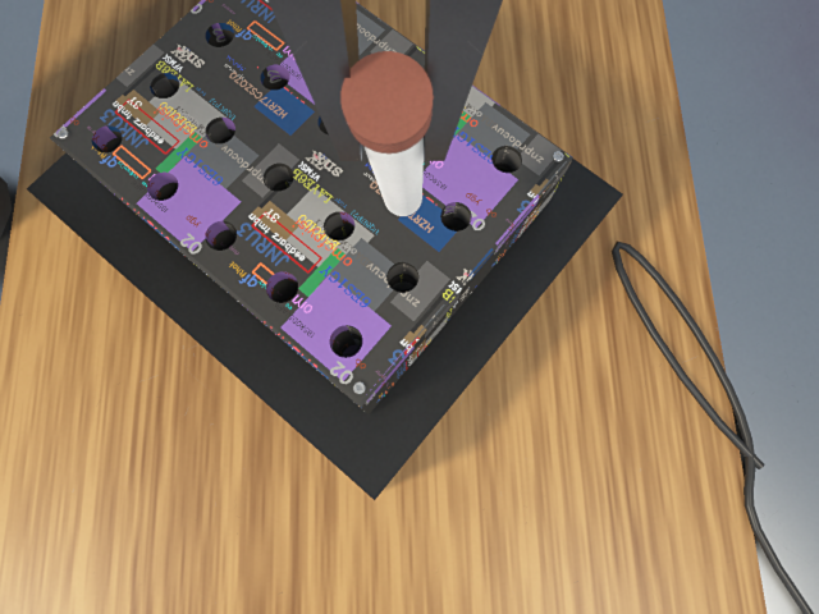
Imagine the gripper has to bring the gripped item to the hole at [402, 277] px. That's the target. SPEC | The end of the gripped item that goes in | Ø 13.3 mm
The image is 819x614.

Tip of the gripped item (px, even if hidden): (403, 197)
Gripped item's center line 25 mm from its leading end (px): (400, 183)
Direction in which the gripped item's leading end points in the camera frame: [0.02, -0.02, 1.00]
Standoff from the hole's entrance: 0.0509 m
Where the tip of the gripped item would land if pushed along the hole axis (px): (404, 247)
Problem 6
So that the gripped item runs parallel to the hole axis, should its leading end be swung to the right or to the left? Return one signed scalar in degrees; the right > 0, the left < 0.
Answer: -1
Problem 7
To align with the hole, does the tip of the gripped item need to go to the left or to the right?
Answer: Left
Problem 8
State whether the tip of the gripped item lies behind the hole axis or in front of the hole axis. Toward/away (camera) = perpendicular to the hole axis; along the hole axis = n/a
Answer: Behind
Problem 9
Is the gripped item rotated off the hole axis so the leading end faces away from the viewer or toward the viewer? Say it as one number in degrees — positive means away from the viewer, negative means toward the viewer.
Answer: +15
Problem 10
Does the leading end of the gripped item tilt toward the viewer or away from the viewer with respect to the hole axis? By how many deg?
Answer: Away, 15°
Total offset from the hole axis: 0.0134 m
